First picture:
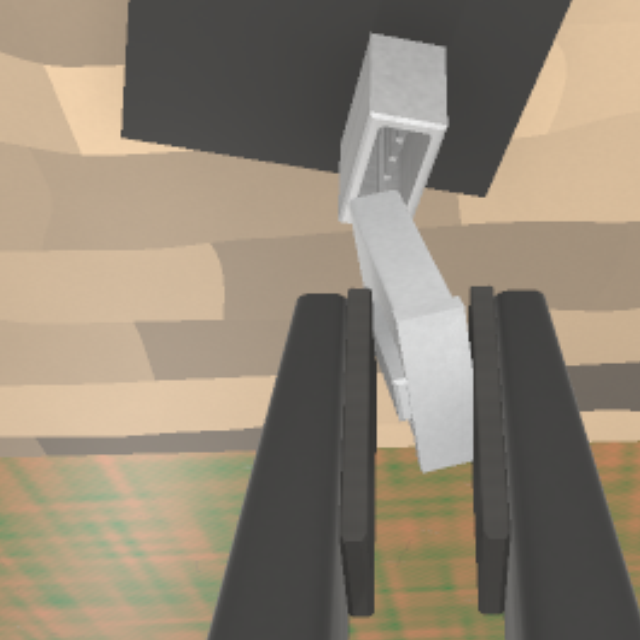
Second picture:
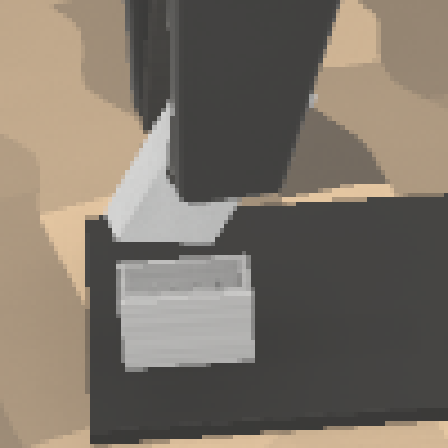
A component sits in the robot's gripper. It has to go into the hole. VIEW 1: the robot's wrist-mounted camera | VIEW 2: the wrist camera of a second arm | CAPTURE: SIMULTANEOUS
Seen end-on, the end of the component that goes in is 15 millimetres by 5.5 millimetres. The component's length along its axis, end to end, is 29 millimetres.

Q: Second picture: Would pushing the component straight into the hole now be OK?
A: No. Swing the component's tail end 27 degrees to the left and 6 degrees away from the viewer, pivoting on its tip. Twist it 19 degrees clockwise, as seen from its tail end. Shift the component 3.0 mm to the right. Then guide it straight in.

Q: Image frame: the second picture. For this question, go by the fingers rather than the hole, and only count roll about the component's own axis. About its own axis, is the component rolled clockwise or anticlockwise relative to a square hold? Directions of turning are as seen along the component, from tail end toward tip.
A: Anticlockwise
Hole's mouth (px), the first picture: [390, 178]
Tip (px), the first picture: [383, 255]
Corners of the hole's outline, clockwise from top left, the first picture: [379, 125], [432, 134], [399, 226], [350, 218]
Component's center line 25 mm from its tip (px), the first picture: [433, 372]
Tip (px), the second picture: [158, 228]
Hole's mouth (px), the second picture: [184, 276]
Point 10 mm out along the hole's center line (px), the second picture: [180, 218]
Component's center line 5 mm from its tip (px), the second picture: [173, 202]
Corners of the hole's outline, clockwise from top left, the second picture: [126, 266], [239, 258], [242, 286], [127, 294]
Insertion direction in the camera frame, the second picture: [-0.03, 0.70, 0.71]
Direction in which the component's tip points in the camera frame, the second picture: [-0.49, 0.59, 0.64]
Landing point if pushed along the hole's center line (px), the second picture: [161, 277]
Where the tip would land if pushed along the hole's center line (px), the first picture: [383, 196]

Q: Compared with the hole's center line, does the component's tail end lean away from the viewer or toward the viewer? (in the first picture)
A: Toward
